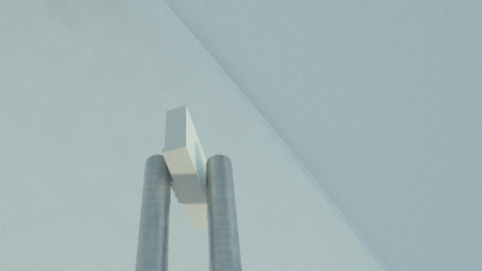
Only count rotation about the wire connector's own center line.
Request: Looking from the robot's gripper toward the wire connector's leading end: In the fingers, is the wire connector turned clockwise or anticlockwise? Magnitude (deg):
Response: 18° anticlockwise
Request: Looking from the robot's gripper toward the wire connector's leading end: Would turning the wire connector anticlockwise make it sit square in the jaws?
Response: No
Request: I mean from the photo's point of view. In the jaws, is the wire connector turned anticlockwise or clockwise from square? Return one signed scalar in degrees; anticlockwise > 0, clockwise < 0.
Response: 18
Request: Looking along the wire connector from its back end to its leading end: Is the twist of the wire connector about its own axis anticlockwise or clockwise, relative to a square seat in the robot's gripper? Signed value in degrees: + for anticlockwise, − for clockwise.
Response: 18
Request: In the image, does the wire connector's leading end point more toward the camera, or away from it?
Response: Away
